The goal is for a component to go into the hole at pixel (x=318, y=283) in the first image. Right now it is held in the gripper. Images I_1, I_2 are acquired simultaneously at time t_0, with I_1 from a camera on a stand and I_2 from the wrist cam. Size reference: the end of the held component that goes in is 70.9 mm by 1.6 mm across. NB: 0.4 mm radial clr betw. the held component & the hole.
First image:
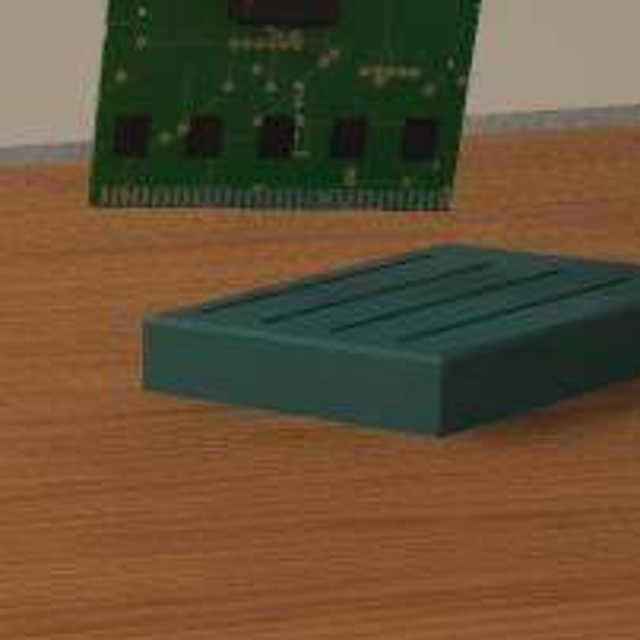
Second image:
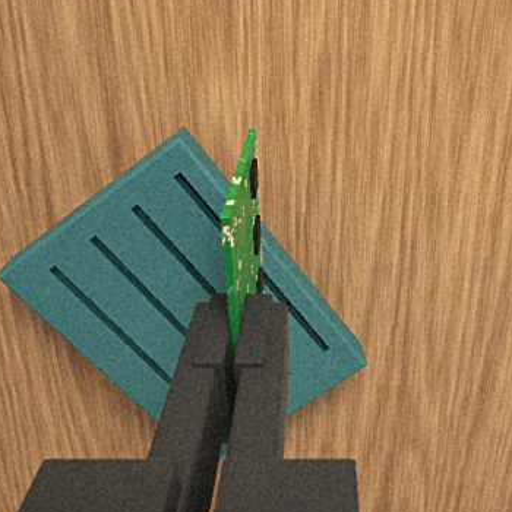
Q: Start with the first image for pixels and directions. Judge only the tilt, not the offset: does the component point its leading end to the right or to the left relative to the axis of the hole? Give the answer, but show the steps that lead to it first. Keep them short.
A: Leading end at (268, 208)
30 mm back along its center line: (288, 50)
If it were straight, that would be at (271, 48)
The difference has a component of 17.6 px to the right
At about 5.45 px/mm, that's 17.6 / 5.45 = 3.2 mm
Its rear end leans asin(3.2 / 30) = 6° that way, so its leading end points to the left
Answer: left
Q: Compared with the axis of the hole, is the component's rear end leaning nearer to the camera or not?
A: yes
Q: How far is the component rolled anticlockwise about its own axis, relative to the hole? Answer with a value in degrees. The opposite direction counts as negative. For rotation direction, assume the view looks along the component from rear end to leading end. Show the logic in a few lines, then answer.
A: Across its leading end, its midline runs from (94, 206) to (440, 210)
Matched to the hole, that would run from (151, 233) to (378, 185)
So it's rolled about 35° clockwise
Answer: -35
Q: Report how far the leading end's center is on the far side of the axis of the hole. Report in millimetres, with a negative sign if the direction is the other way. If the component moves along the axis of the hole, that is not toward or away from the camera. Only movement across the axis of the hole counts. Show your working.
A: The first image: leading end at (268, 208), hole at (318, 283)
The second image: leading end at (259, 260), hole at (257, 269)
Let g be the gap along the axis, d the offset away from the first image's camera, and s the offset to the right in the first image
s ≈ -9.7 mm
In the first image it looks 14.3 mm out along the axis: 0.98 g + 0.18 d = 14.3
In the second image it looks 0.5 mm across the axis (right is positive): 0.96 d - 0.28 s = 0.5
Solving: g = 15.0 mm, d = -2.3 mm
Answer: -2.3
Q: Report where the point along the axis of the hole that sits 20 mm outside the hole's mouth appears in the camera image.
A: (320, 179)
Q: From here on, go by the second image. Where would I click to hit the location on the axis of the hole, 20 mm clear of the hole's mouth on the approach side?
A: (258, 302)
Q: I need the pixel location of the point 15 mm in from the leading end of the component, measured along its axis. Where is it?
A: (254, 290)
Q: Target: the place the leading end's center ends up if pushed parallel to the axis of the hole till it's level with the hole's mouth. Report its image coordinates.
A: (258, 238)
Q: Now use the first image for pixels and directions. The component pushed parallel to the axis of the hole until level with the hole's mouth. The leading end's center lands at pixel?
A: (267, 286)
